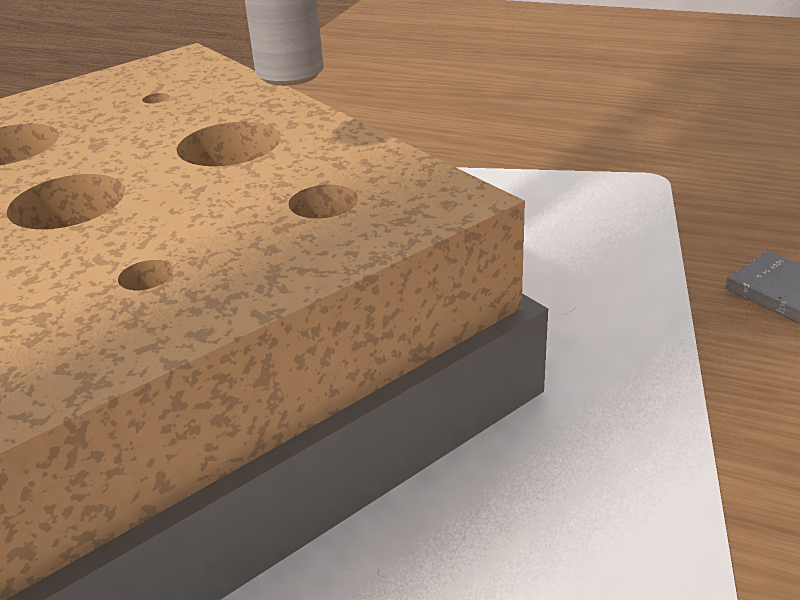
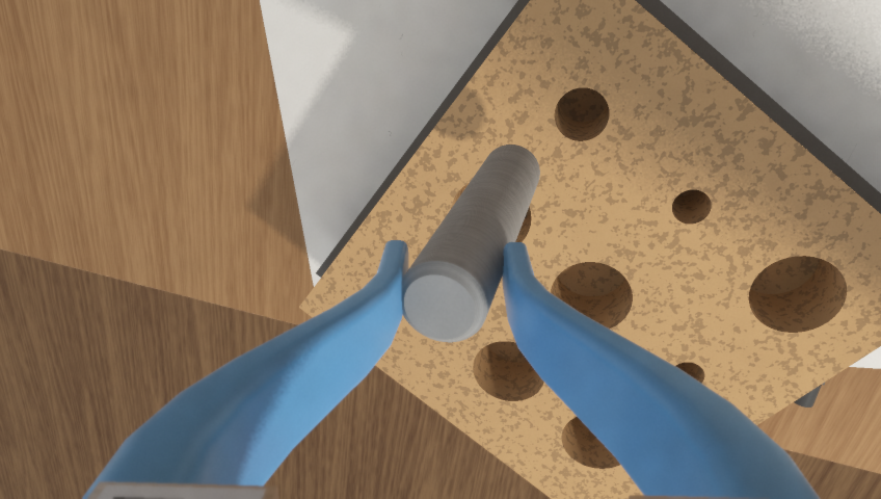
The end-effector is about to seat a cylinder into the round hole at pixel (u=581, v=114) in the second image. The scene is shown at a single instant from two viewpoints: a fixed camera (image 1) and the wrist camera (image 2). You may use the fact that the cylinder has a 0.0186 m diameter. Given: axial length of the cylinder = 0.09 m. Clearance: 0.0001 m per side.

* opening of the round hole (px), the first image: (323, 200)
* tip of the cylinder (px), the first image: (290, 76)
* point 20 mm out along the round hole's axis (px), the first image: (314, 132)
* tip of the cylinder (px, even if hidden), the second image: (512, 170)
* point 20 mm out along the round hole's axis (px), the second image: (580, 128)
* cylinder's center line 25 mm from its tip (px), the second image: (498, 196)
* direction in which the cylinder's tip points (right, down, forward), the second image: [0.26, -0.41, 0.87]
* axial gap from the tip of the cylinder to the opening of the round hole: 26.4 mm
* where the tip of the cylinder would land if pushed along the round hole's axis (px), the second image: (521, 148)
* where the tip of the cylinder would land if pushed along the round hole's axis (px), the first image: (302, 164)

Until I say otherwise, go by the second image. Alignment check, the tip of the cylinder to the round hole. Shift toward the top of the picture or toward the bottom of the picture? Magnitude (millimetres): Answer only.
13.5 mm up

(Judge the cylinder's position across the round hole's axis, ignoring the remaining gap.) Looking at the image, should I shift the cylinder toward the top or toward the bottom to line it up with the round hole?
Shift it toward the top of the image.

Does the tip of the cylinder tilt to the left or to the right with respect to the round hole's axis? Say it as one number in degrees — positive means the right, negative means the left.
2

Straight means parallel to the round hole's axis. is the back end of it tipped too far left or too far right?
left

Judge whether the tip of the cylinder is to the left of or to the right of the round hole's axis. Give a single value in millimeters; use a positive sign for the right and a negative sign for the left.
-20.3

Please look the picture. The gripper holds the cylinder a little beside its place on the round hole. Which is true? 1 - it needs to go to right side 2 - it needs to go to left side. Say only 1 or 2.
1

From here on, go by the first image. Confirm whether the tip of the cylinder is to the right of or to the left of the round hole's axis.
left

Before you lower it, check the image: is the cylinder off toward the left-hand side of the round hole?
Yes
